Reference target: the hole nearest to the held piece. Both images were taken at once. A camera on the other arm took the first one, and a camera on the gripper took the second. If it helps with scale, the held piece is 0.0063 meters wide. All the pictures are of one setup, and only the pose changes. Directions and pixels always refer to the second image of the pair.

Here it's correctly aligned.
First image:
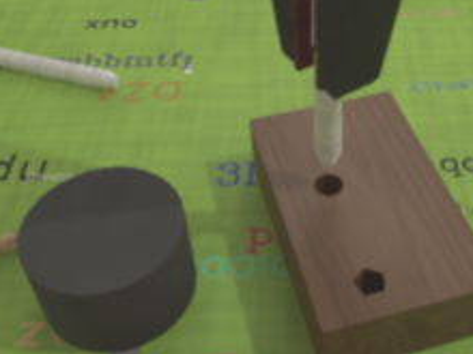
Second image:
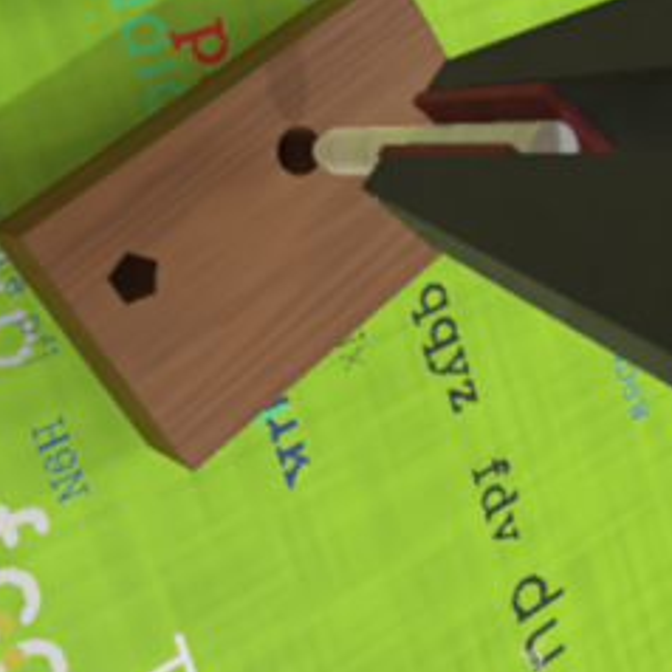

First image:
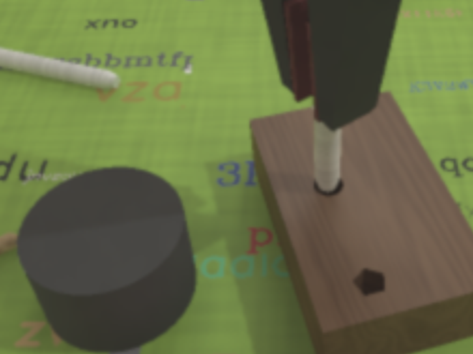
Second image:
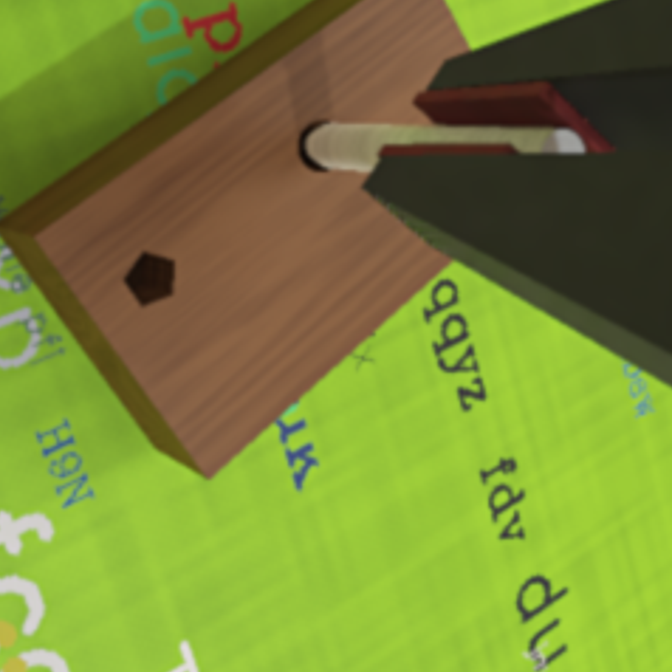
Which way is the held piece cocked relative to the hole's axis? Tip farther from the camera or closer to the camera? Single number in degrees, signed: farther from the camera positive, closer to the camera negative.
0

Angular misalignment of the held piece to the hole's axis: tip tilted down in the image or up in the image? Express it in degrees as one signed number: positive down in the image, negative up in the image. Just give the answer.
0

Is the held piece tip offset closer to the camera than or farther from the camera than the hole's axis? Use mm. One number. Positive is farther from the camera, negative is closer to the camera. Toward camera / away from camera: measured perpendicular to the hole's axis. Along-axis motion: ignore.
-0.4

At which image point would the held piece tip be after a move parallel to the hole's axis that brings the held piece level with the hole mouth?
(318, 144)

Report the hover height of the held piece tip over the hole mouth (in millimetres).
0.2
